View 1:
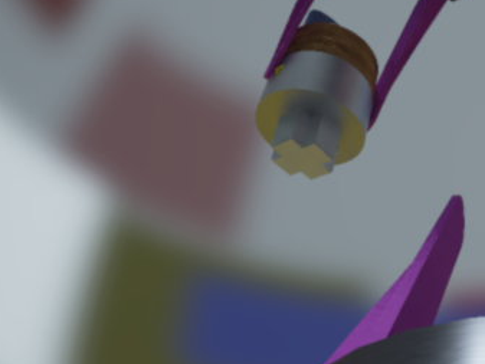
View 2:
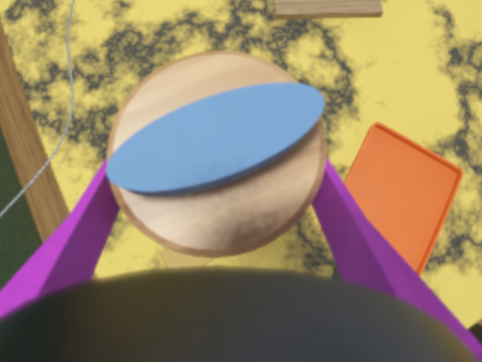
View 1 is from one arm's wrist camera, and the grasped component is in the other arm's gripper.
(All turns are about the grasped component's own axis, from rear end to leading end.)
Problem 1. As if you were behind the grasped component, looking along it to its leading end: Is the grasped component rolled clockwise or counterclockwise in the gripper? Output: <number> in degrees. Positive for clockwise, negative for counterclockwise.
-20
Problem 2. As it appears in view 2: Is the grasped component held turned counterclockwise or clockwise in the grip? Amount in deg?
Counterclockwise, 20°
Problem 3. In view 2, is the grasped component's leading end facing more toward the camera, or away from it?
Away
